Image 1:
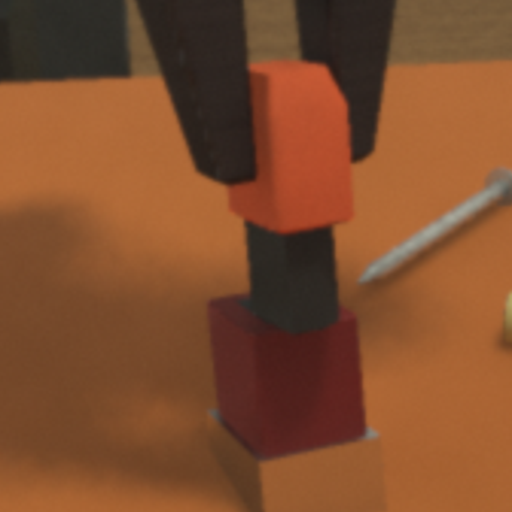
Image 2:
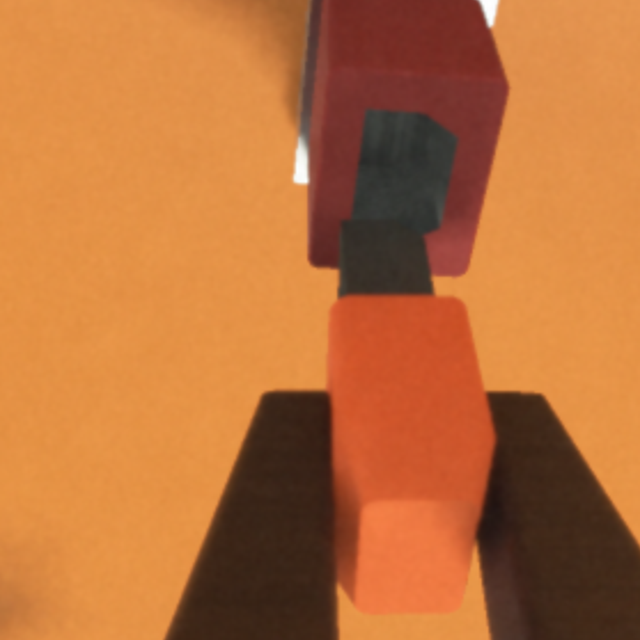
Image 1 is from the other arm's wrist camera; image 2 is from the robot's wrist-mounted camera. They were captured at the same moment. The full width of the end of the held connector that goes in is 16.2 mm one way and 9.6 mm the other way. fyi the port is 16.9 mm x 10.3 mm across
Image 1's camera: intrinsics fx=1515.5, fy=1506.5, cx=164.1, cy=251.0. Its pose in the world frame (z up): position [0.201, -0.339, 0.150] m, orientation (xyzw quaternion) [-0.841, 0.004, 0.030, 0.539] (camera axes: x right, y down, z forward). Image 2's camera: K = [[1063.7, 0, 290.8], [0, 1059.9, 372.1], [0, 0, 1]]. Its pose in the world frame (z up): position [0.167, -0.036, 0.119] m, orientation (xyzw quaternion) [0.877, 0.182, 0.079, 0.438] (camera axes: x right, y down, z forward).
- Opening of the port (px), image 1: [278, 306]
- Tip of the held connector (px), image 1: [298, 319]
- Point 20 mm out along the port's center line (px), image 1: [267, 194]
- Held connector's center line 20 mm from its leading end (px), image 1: [289, 200]
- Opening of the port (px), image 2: [402, 181]
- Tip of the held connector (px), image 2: [379, 276]
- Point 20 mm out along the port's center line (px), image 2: [417, 291]
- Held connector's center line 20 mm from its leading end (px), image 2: [393, 392]
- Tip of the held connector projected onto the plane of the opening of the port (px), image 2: [378, 270]
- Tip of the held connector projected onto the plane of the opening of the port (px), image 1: [299, 325]

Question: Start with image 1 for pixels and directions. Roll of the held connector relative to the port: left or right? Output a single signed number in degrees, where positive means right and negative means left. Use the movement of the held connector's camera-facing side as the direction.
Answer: 4.1

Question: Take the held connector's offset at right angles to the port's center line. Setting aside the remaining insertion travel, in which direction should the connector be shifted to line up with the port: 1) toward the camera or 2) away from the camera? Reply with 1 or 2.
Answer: 2

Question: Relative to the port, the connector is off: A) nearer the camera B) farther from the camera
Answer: A

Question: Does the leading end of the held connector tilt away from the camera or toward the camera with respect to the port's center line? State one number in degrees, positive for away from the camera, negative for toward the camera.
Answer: -0.4

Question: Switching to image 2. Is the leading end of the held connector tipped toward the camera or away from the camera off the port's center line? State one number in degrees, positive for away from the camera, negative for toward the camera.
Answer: -0.2
